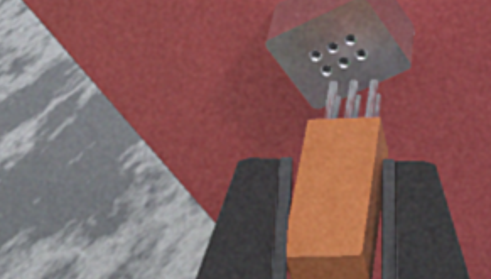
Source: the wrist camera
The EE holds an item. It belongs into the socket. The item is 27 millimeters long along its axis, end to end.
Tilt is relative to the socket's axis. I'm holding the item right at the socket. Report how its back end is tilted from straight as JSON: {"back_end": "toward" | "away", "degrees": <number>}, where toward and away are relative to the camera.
{"back_end": "away", "degrees": 9}
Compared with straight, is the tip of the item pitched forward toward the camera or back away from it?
The tip is pitched forward toward the camera.
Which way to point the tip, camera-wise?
Away from the camera.
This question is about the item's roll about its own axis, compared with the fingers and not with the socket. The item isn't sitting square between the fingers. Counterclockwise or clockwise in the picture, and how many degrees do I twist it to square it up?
Clockwise, 11°
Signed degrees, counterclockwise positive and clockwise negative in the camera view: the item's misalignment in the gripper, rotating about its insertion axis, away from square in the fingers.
11°
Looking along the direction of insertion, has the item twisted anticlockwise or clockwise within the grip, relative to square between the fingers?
anticlockwise
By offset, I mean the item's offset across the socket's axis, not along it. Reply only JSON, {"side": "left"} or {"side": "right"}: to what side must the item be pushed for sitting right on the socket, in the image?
{"side": "left"}
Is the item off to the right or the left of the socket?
It's off to the right.
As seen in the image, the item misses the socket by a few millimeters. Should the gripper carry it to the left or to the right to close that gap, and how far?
To the left, 3 mm
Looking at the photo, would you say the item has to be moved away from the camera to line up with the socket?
No
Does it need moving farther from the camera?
No.
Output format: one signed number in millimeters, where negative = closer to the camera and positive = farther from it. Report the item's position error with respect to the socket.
3
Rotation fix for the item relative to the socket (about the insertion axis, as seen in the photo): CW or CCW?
CCW
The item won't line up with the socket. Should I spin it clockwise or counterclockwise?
Spin it 23° counterclockwise.
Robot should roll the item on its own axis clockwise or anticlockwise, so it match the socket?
anticlockwise
